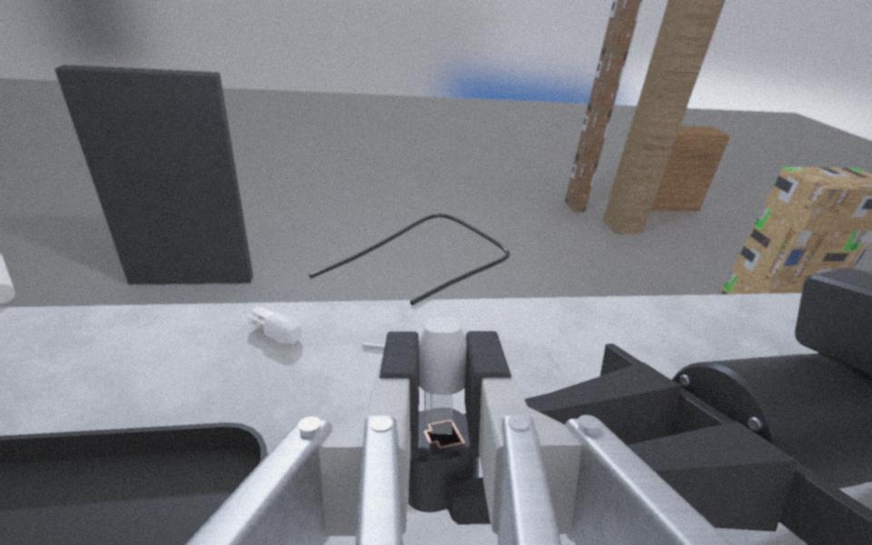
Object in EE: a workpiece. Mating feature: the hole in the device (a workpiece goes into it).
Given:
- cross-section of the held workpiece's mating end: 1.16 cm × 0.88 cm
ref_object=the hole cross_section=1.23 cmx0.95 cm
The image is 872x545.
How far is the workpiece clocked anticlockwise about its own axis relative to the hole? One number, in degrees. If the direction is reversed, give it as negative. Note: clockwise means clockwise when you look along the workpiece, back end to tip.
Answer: -20
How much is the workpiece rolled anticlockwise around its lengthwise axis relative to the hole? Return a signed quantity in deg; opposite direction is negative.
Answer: -20
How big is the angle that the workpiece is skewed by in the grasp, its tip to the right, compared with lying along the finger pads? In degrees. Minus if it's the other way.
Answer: 0
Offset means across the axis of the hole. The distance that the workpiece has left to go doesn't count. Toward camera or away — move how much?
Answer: 1 mm away from the camera.
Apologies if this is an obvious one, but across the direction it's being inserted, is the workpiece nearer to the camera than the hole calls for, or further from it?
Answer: nearer
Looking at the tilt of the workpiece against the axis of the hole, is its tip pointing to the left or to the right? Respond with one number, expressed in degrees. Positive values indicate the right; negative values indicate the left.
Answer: -2
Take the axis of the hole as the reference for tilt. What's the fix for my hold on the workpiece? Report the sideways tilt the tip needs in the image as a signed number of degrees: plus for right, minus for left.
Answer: 2°
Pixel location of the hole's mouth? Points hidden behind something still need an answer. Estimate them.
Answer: (445, 433)
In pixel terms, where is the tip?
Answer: (441, 422)
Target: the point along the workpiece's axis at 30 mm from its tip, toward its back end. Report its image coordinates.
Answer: (442, 338)
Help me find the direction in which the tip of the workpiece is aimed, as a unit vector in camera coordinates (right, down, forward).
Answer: [0.00, 0.95, 0.31]
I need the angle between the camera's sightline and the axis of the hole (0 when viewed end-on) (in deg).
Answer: 55°
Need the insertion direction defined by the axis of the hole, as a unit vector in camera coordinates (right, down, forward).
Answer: [0.03, 0.96, 0.28]
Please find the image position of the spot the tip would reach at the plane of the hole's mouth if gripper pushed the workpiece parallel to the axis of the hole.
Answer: (442, 435)
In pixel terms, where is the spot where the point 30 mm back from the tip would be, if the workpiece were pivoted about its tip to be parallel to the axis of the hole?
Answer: (439, 337)
